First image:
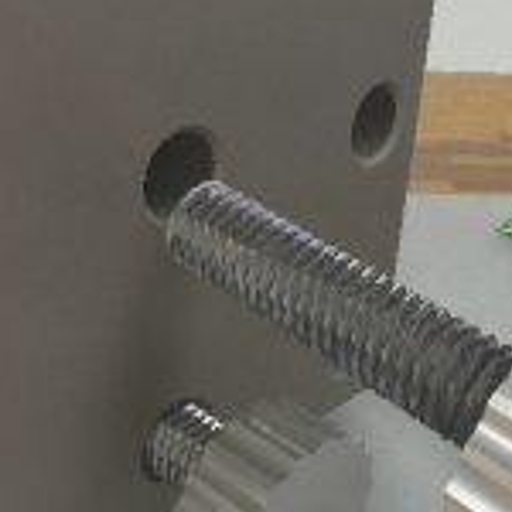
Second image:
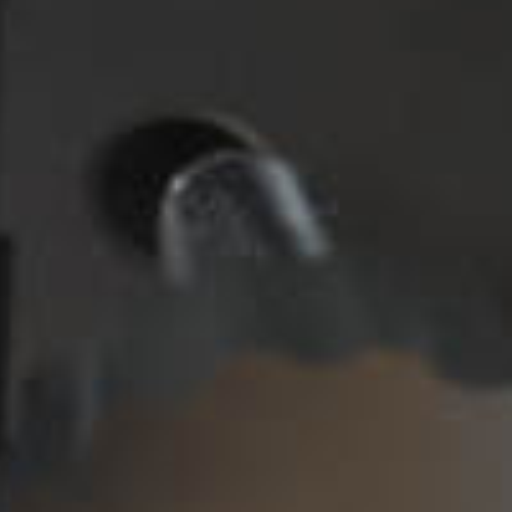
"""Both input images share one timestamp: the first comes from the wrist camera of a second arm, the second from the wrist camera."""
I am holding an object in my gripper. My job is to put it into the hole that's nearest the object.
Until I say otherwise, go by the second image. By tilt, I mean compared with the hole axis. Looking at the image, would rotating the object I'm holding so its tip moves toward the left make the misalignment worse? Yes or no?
Yes
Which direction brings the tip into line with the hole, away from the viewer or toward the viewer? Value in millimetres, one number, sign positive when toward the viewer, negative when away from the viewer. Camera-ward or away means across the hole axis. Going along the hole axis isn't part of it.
0.0
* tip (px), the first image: (198, 220)
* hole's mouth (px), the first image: (185, 179)
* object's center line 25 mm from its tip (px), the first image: (305, 286)
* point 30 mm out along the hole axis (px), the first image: (317, 234)
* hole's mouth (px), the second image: (183, 194)
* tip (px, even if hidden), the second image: (246, 221)
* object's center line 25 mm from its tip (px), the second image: (265, 308)
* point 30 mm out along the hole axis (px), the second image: (151, 287)
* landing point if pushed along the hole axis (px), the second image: (249, 209)
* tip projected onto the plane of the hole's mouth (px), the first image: (181, 213)
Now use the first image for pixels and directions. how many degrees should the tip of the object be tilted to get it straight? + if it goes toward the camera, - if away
-3.3°
